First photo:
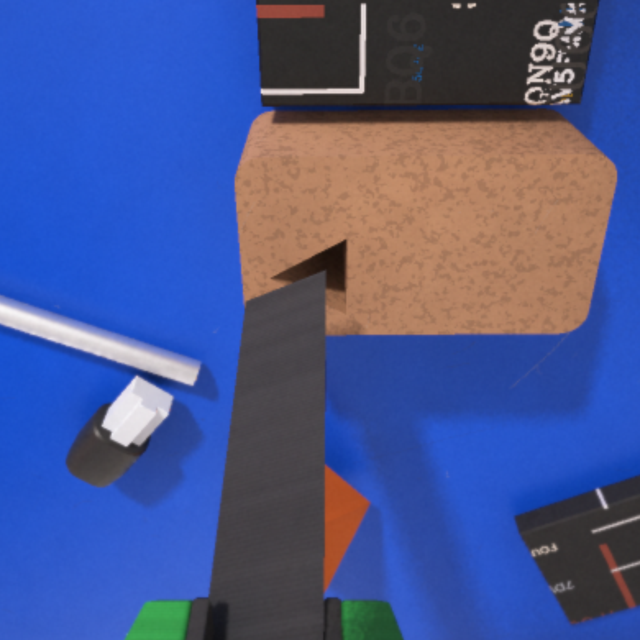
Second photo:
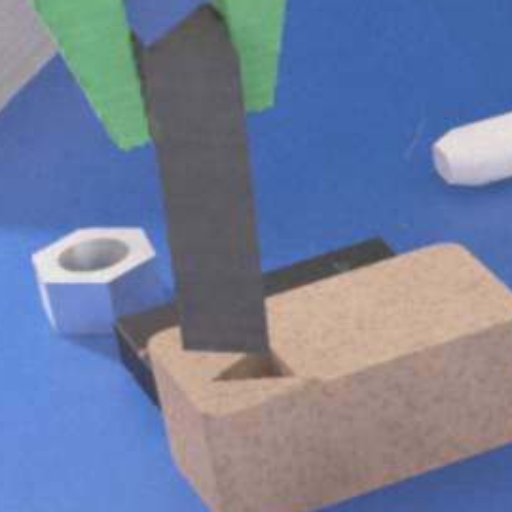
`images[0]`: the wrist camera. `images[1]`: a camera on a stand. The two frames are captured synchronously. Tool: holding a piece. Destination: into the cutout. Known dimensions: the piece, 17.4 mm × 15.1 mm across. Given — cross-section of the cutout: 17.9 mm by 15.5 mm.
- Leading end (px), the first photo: [299, 301]
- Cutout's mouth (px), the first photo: [320, 277]
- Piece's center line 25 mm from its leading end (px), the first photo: [293, 423]
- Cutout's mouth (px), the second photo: [257, 366]
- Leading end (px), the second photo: [230, 335]
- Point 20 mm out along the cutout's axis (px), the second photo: [239, 278]
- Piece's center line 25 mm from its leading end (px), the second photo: [219, 240]
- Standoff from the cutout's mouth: 8 mm
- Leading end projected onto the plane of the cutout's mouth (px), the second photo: [237, 372]
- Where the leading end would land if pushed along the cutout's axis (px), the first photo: [300, 277]
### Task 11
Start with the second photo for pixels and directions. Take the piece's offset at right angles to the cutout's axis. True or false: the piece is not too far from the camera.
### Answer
True
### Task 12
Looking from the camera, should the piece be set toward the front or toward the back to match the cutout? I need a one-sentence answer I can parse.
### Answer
It should be set toward the back.
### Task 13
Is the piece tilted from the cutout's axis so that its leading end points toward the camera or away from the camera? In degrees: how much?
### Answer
Away, 15.2 degrees
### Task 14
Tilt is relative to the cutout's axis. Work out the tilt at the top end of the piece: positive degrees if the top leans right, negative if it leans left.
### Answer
+3.5°
